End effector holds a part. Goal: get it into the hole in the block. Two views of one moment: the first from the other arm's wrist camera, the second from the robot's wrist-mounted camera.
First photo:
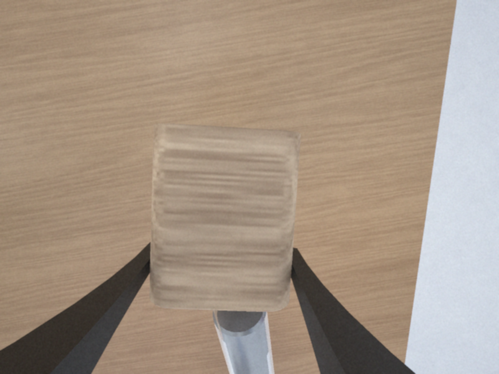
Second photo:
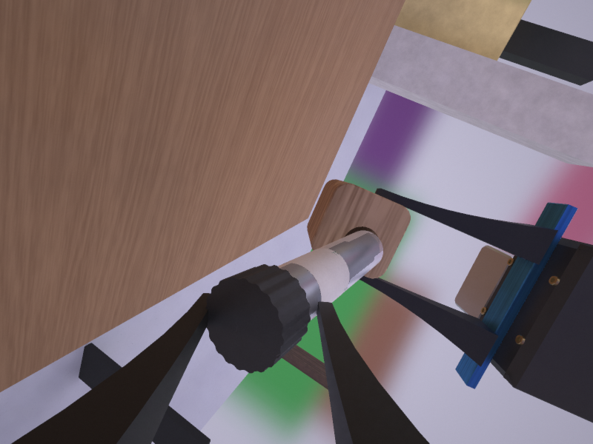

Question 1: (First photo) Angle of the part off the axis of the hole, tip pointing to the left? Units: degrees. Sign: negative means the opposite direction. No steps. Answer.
9

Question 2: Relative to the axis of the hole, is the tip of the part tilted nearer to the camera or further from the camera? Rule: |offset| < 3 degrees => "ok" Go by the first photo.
Nearer
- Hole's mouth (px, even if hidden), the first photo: (240, 283)
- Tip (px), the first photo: (239, 308)
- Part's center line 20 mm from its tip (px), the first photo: (245, 338)
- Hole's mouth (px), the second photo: (361, 244)
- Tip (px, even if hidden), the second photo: (364, 249)
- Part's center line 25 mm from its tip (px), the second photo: (347, 259)
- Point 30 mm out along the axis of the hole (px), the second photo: (375, 260)
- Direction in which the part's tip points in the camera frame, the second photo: [0.48, -0.12, 0.87]
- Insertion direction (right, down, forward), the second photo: [-0.02, -0.16, 0.99]
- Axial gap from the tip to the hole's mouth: 9.0 mm
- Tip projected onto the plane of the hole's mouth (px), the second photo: (360, 244)
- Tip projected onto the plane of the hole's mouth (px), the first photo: (240, 283)
